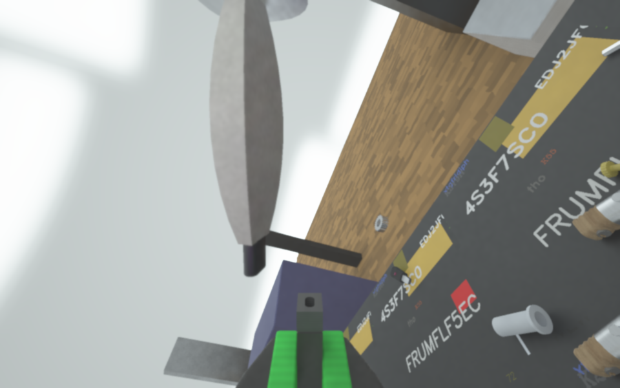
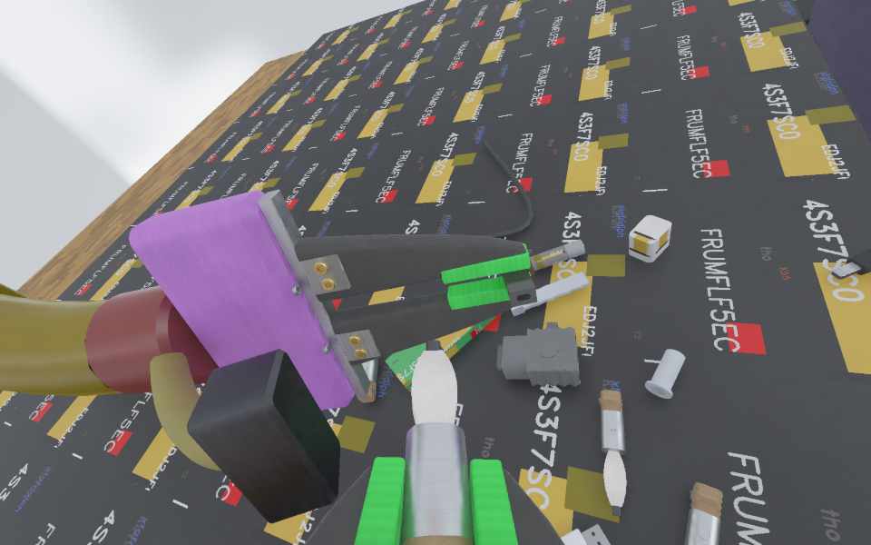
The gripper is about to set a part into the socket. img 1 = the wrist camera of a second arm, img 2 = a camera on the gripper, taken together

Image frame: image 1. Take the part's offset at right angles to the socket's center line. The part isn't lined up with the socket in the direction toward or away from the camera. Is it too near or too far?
Too near
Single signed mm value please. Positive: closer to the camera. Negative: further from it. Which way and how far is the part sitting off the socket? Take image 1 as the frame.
34
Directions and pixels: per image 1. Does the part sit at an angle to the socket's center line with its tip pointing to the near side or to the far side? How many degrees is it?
0 degrees
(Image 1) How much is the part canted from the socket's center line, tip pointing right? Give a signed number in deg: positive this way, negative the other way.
-1
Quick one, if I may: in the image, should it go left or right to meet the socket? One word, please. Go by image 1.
right
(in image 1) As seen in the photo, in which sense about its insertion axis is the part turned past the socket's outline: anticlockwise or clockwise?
clockwise
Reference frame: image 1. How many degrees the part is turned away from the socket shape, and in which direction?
15° clockwise
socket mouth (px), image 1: (309, 301)
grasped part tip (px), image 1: (255, 270)
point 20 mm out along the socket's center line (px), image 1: (309, 234)
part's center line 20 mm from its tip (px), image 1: (252, 130)
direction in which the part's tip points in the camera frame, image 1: [-0.01, 0.99, 0.16]
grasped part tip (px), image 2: (433, 342)
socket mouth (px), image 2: (523, 297)
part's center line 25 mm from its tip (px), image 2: (434, 403)
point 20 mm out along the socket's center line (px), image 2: (536, 330)
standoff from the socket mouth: 2.5 cm
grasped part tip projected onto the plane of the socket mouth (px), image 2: (432, 299)
